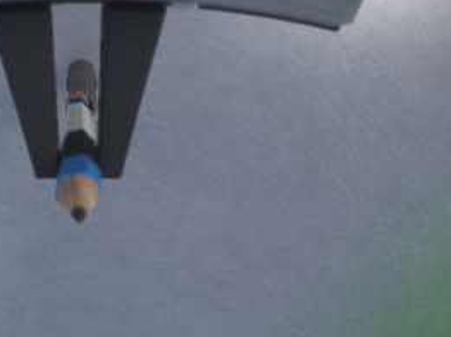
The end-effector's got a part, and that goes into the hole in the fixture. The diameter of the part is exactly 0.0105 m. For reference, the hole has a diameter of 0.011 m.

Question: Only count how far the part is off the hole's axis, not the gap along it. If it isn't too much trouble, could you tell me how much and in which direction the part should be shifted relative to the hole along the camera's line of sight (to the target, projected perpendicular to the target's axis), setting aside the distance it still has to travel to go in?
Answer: 10.0 mm away from the camera
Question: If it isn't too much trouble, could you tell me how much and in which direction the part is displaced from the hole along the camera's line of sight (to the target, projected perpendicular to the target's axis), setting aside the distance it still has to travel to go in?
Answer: 10.0 mm toward the camera
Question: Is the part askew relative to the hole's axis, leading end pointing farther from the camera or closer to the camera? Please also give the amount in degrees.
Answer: 8 degrees farther
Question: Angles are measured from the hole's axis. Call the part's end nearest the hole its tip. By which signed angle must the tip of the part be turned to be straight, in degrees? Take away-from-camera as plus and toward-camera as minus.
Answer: -8°
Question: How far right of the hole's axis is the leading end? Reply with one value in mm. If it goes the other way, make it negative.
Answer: -2.8
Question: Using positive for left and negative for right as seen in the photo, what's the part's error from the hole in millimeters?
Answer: +2.8 mm
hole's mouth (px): x=82, y=106
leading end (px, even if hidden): x=77, y=100
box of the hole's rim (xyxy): [72, 96, 93, 115]
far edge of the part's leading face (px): x=77, y=109
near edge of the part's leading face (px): x=76, y=92
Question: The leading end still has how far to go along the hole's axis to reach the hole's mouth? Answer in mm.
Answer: Hard to tell from this far: about 1 to 26 mm. A closer look would help.
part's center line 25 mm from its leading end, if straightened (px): x=77, y=117
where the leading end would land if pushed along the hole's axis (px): x=77, y=88
